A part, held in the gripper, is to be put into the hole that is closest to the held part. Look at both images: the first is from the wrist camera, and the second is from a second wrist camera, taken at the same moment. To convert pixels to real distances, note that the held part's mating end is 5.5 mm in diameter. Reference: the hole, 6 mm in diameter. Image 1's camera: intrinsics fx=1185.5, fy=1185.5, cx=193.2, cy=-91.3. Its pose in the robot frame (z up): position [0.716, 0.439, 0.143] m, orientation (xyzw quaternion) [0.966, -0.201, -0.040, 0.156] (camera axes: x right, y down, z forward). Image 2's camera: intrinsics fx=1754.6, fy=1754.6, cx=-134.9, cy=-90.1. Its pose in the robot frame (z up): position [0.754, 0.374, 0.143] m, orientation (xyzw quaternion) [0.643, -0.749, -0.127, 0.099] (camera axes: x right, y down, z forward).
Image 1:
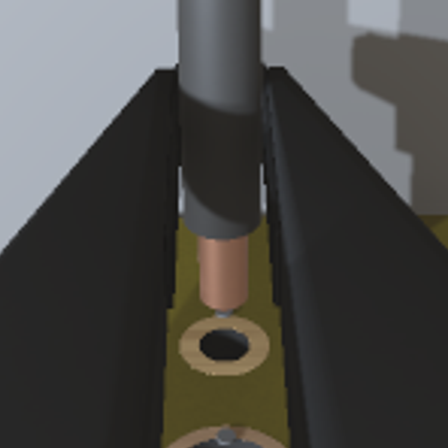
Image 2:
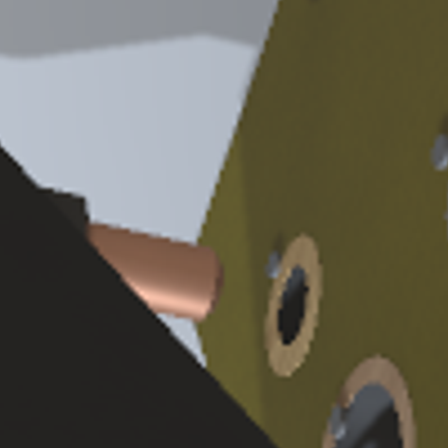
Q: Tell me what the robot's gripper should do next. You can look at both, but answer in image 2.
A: It's lined up and straight, so slide it straight in.
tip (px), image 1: [224, 300]
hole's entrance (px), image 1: [224, 345]
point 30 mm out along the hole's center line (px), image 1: [221, 113]
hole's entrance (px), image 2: [293, 305]
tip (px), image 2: [214, 286]
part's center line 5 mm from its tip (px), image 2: [149, 272]
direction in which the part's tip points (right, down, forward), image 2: [0.97, 0.23, 0.06]
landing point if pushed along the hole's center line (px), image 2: [292, 304]
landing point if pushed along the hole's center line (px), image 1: [224, 344]
